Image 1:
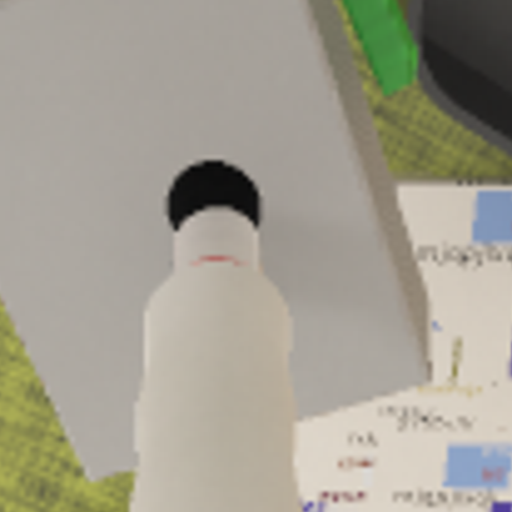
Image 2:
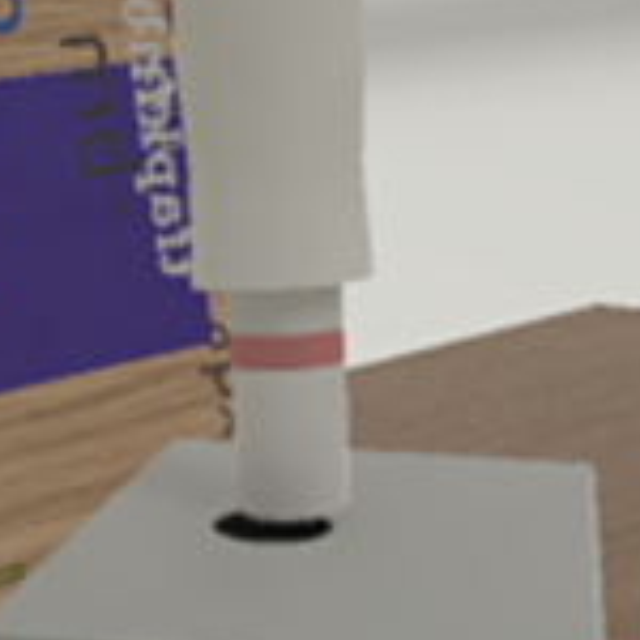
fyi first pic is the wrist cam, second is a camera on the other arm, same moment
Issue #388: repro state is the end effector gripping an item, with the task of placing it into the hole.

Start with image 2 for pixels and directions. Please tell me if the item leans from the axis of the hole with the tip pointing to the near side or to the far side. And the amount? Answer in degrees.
near side, 3°
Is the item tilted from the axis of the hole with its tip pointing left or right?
right
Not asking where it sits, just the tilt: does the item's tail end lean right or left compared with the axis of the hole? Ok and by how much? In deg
left, 4°
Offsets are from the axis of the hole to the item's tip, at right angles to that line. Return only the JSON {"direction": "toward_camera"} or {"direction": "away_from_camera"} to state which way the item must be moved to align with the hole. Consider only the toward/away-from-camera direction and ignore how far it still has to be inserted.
{"direction": "toward_camera"}
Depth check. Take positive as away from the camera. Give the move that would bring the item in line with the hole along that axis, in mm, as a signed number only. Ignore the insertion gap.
-3
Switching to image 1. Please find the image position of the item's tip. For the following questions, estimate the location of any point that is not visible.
(217, 248)
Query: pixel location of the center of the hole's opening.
(214, 207)
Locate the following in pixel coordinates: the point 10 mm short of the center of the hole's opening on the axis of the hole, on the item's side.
(204, 253)
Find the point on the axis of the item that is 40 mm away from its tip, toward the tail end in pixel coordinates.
(216, 473)
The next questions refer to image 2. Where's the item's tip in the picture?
(295, 506)
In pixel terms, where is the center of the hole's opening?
(273, 525)
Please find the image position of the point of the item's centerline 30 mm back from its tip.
(271, 77)
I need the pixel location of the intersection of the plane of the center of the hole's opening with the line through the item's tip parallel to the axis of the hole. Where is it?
(295, 512)
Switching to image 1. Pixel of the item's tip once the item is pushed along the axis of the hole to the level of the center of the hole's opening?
(218, 246)
